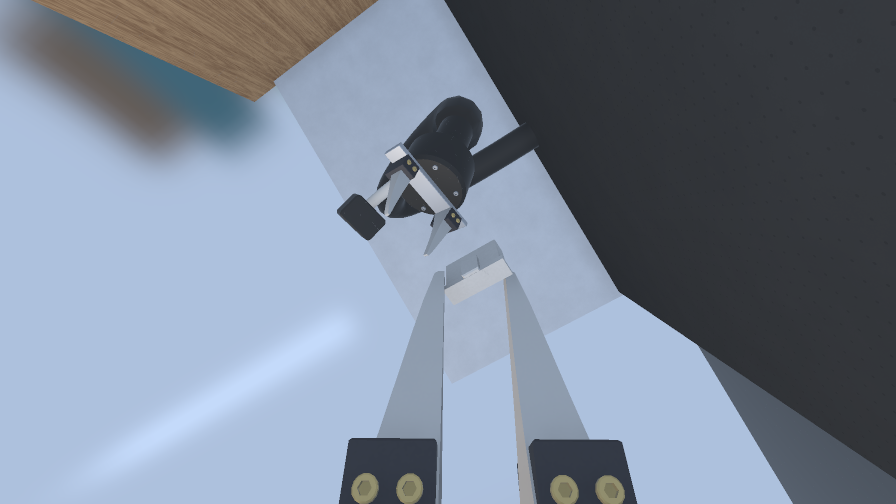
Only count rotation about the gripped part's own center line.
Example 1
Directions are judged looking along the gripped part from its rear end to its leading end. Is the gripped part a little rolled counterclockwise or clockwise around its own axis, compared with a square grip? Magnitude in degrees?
counterclockwise, 32°
